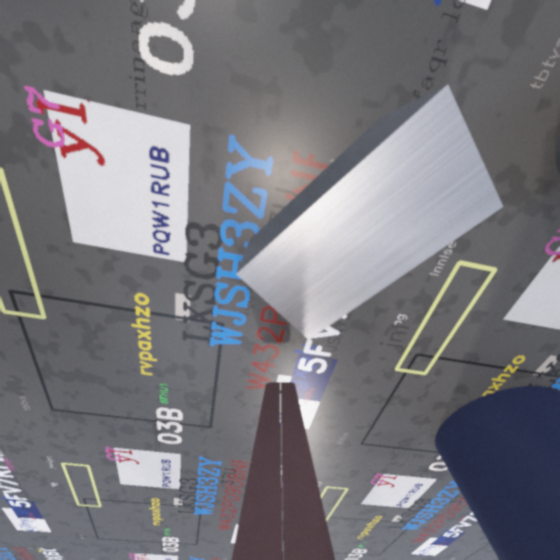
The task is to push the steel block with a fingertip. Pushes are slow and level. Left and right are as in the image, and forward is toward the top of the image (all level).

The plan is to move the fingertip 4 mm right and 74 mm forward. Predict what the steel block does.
It slides, and turns clockwise by about 30° (seen from above).
